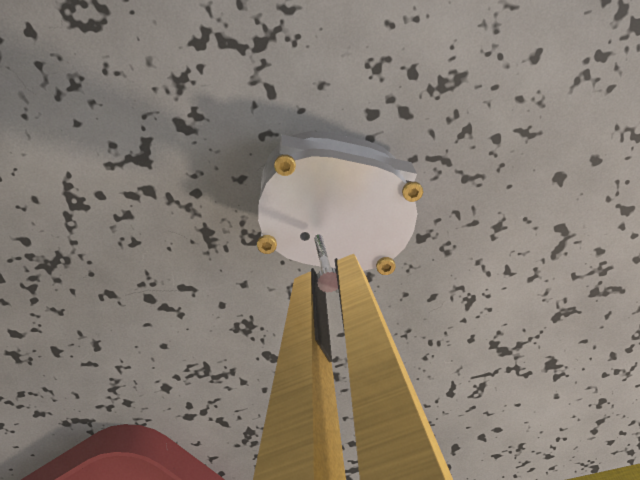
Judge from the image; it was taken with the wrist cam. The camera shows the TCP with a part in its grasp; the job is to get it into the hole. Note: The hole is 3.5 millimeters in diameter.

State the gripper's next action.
Tilt the part's back end 4.3° left, pivoting on its tip. Move the part 4.5 mm left and 1.8 mm farther from the camera. Then guide it straight in.
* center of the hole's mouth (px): (305, 236)
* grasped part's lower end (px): (318, 237)
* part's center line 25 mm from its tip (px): (328, 278)
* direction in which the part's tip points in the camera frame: [-0.12, -0.47, 0.87]
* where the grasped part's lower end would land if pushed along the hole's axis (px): (317, 231)
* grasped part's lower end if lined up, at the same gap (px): (305, 243)
